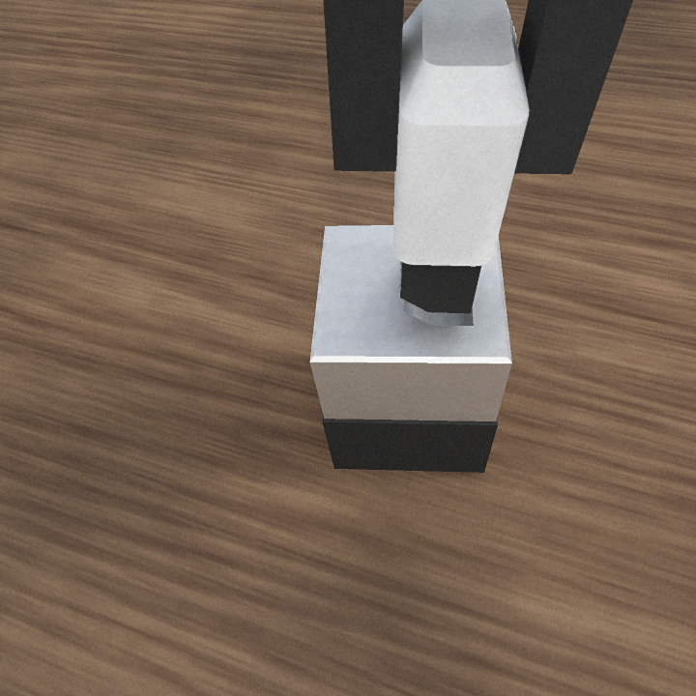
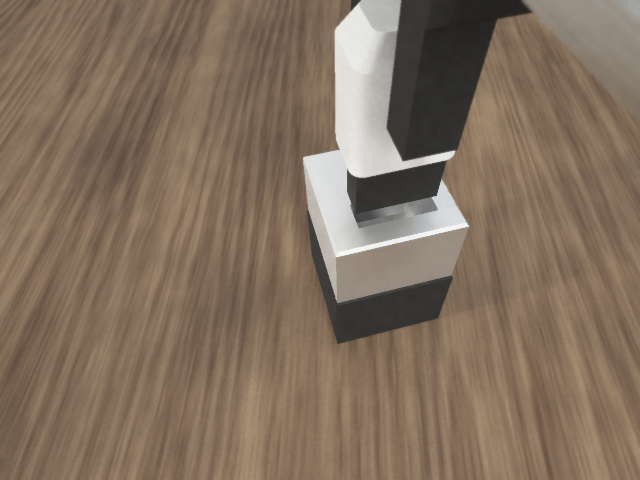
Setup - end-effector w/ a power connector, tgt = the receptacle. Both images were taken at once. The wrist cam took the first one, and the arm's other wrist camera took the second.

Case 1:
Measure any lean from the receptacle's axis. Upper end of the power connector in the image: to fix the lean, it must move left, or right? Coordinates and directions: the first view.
left
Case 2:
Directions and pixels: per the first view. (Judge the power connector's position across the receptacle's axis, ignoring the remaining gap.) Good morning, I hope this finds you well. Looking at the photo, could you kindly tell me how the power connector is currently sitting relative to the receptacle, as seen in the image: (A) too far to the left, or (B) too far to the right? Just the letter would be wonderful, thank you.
A
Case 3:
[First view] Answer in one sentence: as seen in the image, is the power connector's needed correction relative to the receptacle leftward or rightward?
Its needed correction is rightward.
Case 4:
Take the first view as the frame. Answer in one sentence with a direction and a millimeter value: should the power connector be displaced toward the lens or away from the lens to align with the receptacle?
It should be displaced 1.0 mm away from the lens.
